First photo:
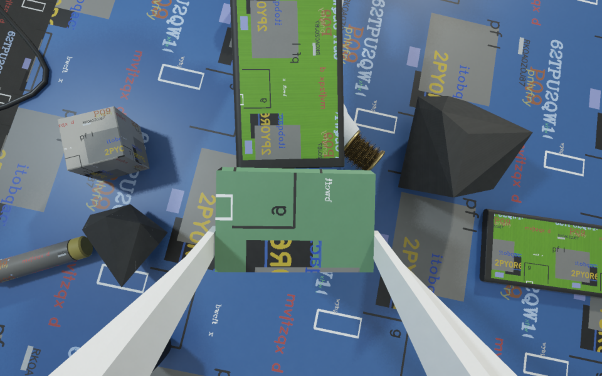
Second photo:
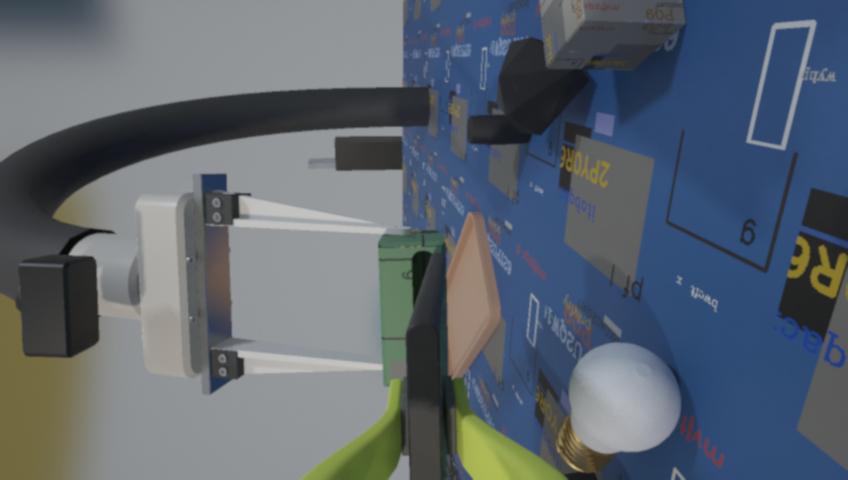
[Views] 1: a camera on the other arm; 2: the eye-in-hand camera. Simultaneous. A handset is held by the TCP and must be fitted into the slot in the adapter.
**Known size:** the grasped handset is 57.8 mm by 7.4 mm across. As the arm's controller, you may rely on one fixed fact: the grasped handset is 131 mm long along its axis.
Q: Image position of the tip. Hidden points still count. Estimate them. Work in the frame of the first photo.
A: [291, 168]

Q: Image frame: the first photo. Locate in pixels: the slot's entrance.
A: [293, 170]

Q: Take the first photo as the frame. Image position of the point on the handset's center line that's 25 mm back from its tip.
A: [289, 121]

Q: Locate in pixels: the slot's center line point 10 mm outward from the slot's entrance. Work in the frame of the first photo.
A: [293, 151]

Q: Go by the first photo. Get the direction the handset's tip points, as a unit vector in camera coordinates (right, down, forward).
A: [0.02, 1.00, 0.07]

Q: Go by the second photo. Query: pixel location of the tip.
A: [439, 312]

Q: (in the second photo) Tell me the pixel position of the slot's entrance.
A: [424, 313]

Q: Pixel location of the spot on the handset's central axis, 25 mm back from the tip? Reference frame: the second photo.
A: [438, 326]

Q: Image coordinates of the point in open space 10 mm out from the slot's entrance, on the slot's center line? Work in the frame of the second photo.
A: [424, 319]

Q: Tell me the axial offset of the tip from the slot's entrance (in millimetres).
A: 1.6

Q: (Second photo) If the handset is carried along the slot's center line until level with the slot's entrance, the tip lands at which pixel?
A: [439, 311]

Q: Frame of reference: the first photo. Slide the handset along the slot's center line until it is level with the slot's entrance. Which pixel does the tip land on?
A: [291, 171]

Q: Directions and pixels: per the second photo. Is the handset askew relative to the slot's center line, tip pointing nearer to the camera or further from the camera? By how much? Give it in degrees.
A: 3° further

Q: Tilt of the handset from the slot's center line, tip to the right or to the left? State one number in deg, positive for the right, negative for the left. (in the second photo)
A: 3

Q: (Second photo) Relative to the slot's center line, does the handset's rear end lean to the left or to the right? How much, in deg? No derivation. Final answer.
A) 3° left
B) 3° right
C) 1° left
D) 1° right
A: A
